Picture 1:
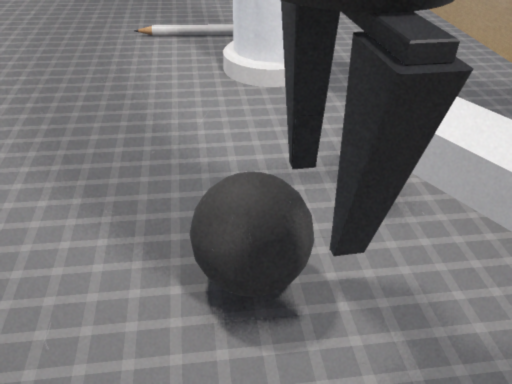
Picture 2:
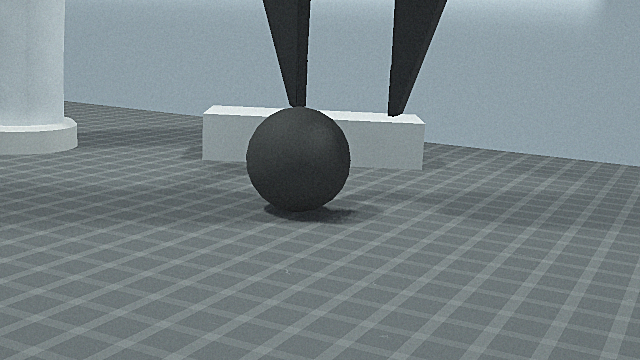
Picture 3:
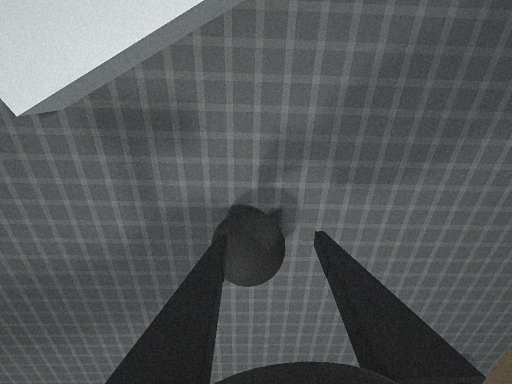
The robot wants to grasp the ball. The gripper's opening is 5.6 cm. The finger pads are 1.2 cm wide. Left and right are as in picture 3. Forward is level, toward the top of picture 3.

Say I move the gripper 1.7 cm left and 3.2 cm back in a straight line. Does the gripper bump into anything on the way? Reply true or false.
false
